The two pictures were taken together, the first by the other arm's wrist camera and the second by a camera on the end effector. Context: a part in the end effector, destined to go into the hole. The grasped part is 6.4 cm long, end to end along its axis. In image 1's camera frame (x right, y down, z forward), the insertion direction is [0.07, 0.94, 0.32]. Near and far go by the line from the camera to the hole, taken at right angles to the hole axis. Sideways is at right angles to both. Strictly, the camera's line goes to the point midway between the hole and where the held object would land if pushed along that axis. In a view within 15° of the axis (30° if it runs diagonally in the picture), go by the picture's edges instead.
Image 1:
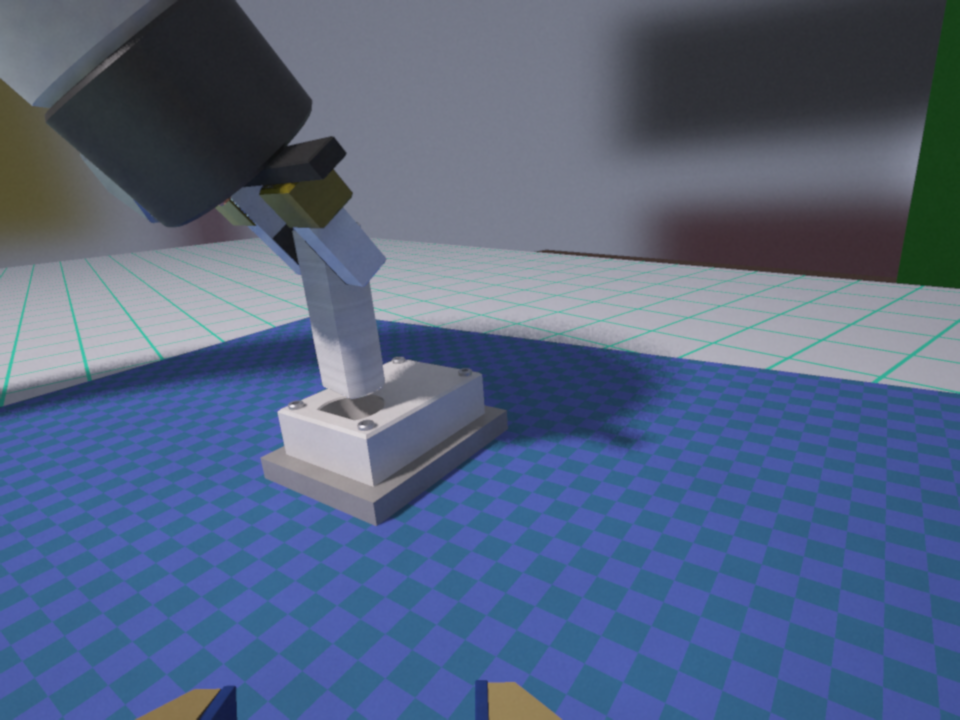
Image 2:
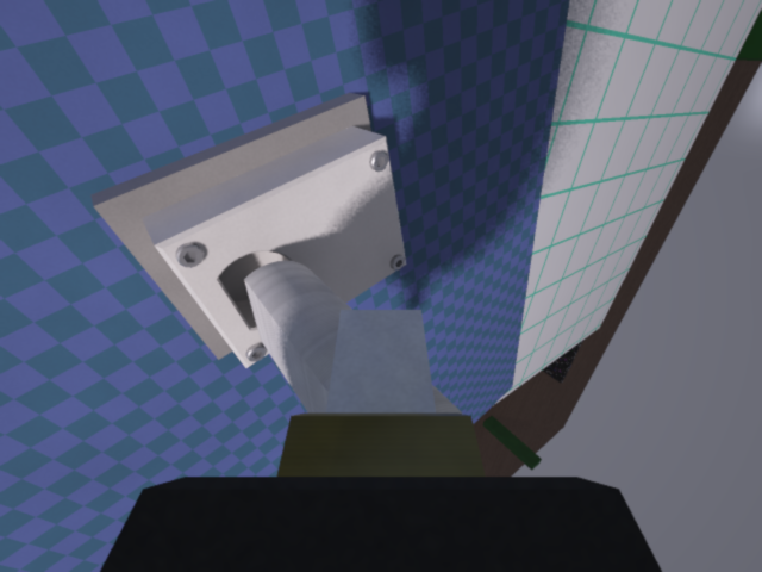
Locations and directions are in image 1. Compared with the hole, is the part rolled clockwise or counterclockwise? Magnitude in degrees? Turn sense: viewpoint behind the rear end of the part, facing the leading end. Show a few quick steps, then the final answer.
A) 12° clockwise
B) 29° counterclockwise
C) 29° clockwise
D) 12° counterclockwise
Across its leading end, its midline runs from [331, 395] to [372, 380]
Matched to the hole, that would run from [334, 396] to [369, 379]
So it's rolled about 12° clockwise
Answer: A

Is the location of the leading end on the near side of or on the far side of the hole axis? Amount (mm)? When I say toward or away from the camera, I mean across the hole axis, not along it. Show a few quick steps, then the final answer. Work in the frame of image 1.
Image 1: leading end at [352, 387], hole at [350, 407]
Image 2: leading end at [276, 300], hole at [259, 292]
Let g be the gap along the axis, d the offset away from image 1's camera, and s the offset to the right in image 1
s ≈ 2.0 mm
In image 1 it looks 7.6 mm out along the axis: 0.93 g + 0.37 d = 7.6
In image 2 it looks 4.8 mm out along the axis: 0.6 g - 0.56 d + 0.58 s = 4.8
Solving: g = 7.5 mm, d = 1.6 mm
Answer: Far side, 1.6 mm

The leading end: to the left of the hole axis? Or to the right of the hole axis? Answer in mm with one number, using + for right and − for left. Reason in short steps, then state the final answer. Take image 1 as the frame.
Leading end at [352, 387], hole at [350, 407]
Gap along the axis ≈ 7.6 mm
Pushed straight in, it lands at [355, 405]
Its miss has a component of 4.9 px right
Scale that way ≈ 2.51 px/mm
Offset = 4.9 / 2.51 = 2.0 mm
Answer: 2.0
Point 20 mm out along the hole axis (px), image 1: [343, 361]
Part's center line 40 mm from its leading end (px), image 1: [335, 291]
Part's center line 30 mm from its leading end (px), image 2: [325, 360]
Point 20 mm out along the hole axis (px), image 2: [287, 327]
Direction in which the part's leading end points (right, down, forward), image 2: [-0.59, -0.46, 0.67]
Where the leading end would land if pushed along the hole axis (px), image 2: [266, 288]
